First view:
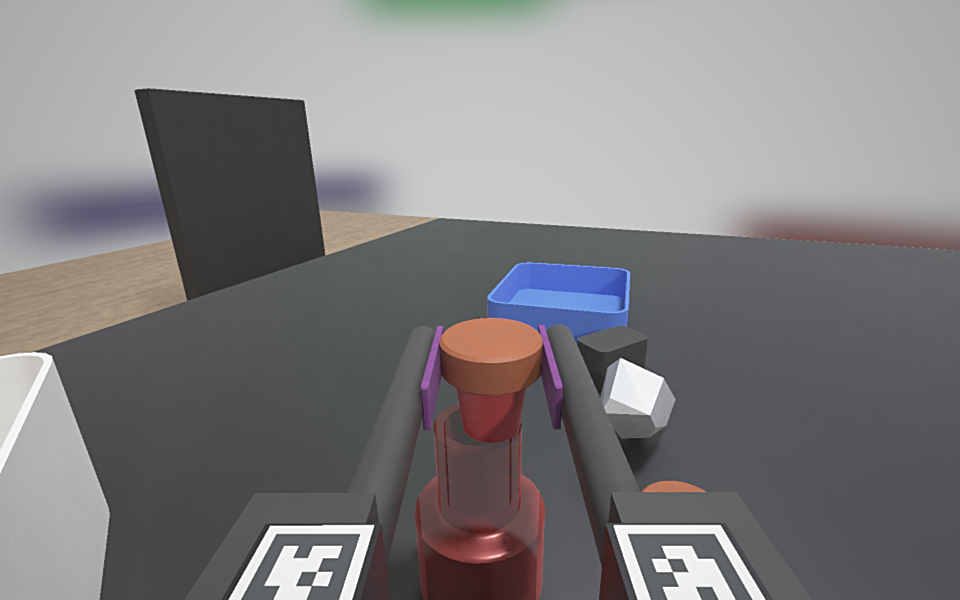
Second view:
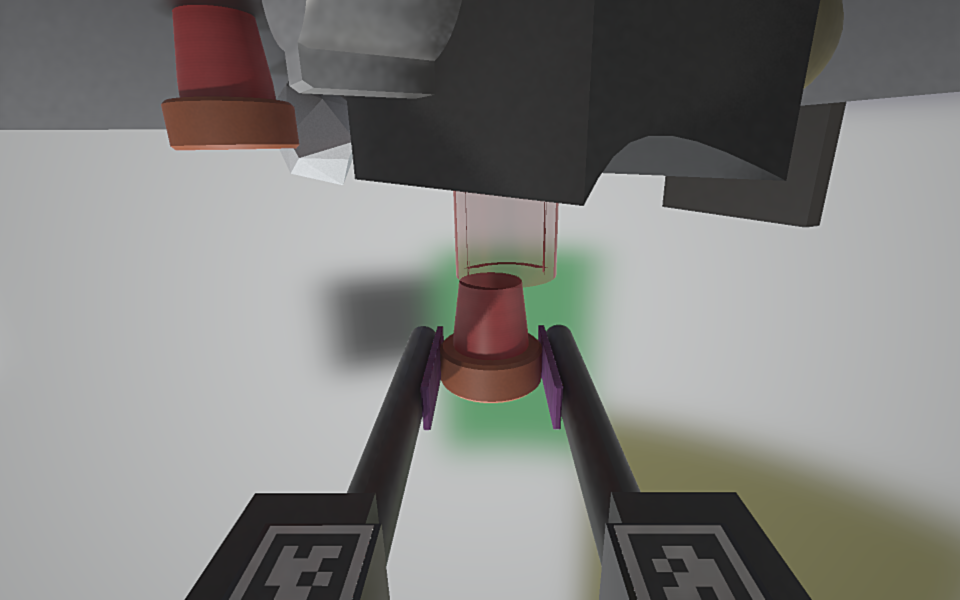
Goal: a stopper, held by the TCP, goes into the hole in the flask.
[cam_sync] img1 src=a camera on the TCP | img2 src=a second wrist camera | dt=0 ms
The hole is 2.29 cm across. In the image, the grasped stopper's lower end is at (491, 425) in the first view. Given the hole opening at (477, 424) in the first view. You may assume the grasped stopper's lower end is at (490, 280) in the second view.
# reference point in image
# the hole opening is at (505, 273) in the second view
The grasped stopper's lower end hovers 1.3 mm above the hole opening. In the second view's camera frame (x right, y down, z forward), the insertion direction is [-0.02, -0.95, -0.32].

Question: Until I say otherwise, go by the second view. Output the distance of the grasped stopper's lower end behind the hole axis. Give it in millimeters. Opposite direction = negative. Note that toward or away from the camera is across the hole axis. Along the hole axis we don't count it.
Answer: -3
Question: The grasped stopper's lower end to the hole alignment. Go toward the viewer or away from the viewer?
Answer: Away
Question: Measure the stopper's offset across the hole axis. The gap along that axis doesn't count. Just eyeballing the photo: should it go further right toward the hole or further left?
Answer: It should go further right.
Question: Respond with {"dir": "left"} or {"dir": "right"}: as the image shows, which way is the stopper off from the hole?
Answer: {"dir": "left"}
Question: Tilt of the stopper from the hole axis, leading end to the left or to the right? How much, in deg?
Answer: 0°
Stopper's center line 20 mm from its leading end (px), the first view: (491, 371)
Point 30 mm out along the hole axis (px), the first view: (475, 343)
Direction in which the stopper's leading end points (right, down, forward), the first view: [0.01, 0.94, 0.33]
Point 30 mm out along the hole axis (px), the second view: (505, 364)
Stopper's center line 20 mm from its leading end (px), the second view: (490, 342)
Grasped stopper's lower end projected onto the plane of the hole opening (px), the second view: (490, 276)
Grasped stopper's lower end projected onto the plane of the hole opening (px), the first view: (491, 428)
